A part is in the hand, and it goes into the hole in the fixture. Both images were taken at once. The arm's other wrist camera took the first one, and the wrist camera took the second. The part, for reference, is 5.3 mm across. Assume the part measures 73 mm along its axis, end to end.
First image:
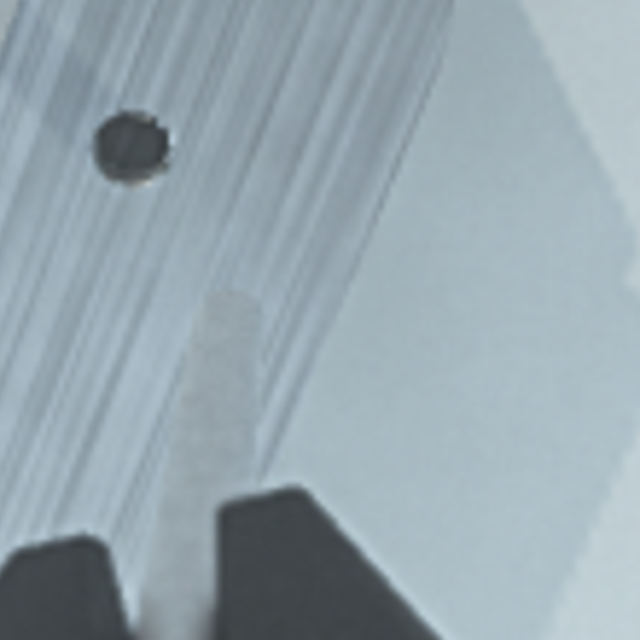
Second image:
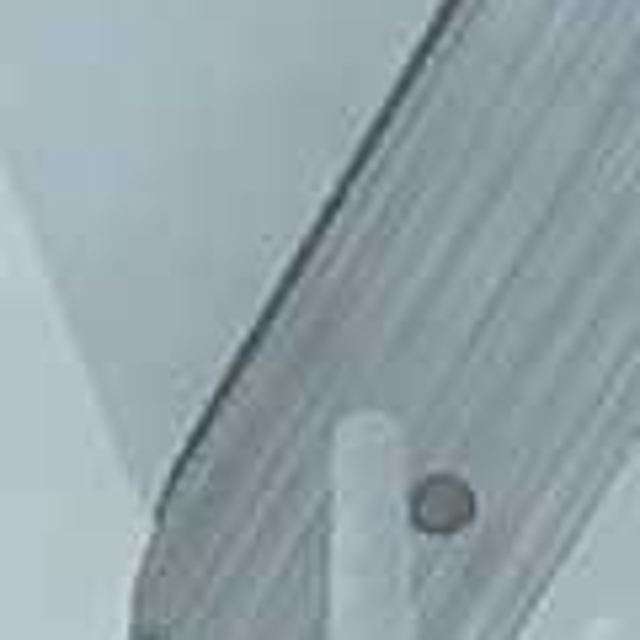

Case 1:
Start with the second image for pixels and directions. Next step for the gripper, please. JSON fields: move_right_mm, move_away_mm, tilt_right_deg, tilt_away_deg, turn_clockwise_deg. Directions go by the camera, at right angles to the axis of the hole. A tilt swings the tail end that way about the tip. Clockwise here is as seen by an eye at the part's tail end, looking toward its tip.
{"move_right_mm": 5.6, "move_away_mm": 10.7, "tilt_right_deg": 0, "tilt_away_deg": -5, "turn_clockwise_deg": 0}
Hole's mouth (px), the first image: (132, 149)
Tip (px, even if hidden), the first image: (228, 321)
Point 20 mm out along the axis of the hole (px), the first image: (114, 237)
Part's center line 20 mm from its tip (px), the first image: (216, 417)
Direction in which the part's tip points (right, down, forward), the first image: [-0.07, -0.18, 0.98]
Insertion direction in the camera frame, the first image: [-0.09, -0.26, 0.96]
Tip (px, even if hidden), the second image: (369, 438)
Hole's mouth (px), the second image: (440, 506)
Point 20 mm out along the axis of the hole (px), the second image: (448, 600)
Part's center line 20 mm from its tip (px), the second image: (370, 554)
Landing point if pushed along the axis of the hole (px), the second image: (370, 391)
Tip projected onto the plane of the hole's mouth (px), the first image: (231, 262)

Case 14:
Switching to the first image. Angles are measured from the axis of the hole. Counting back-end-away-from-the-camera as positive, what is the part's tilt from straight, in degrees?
-4 degrees

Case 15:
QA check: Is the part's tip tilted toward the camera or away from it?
The tip is tilted 4° away from the camera.

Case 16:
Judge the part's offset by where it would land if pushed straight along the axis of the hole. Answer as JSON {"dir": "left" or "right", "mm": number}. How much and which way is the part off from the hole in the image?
{"dir": "right", "mm": 8.6}

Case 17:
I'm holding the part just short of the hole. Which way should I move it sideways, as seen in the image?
Left.
